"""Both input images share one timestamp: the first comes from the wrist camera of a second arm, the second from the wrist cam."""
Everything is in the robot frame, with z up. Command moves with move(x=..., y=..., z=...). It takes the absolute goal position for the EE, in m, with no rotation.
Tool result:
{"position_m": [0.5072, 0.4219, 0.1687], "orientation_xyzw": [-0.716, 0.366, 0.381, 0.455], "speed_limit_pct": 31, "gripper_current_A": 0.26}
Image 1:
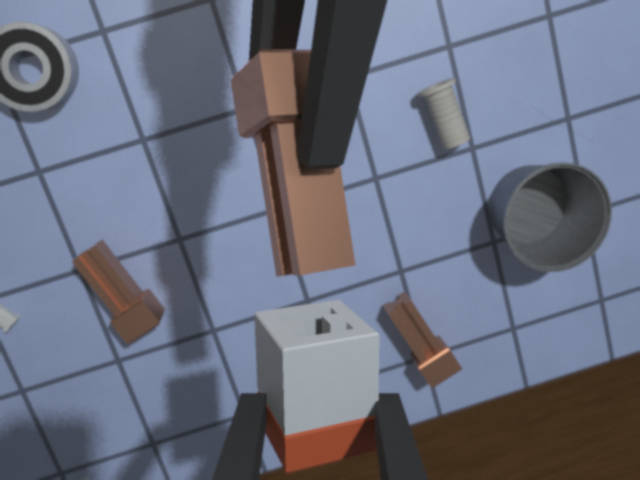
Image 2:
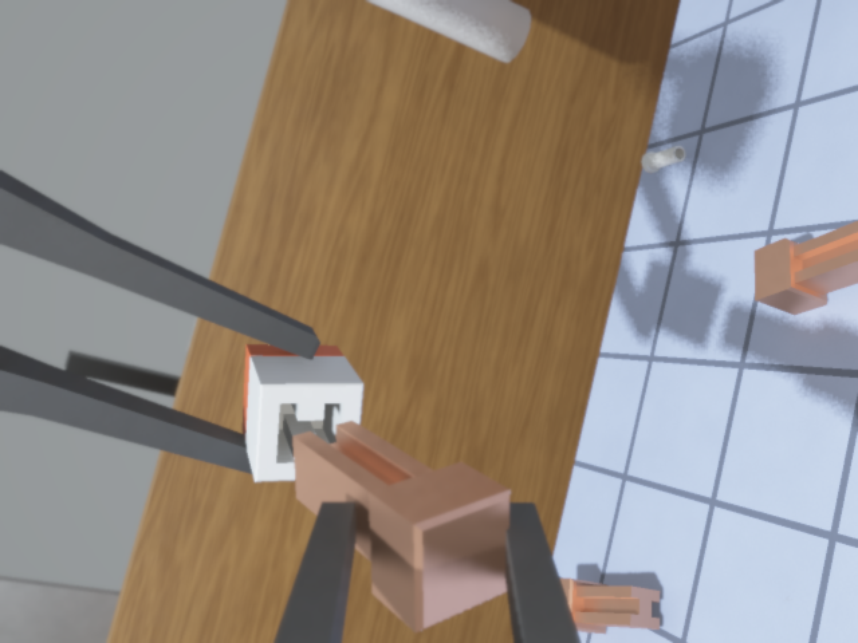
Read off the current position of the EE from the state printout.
[0.5072, 0.4219, 0.1687]
